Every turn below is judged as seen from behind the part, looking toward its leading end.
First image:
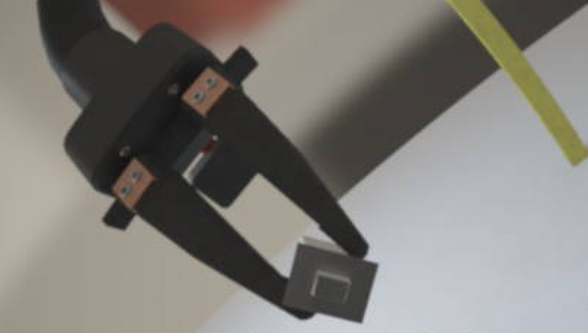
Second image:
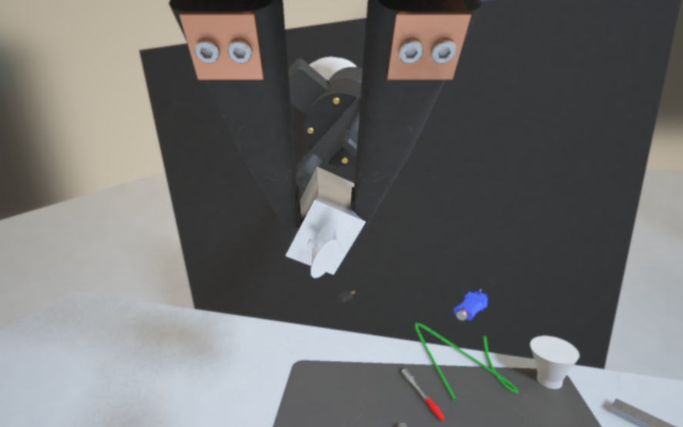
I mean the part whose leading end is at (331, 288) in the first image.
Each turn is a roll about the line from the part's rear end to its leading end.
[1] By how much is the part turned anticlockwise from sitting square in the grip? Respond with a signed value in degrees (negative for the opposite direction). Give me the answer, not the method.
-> -26
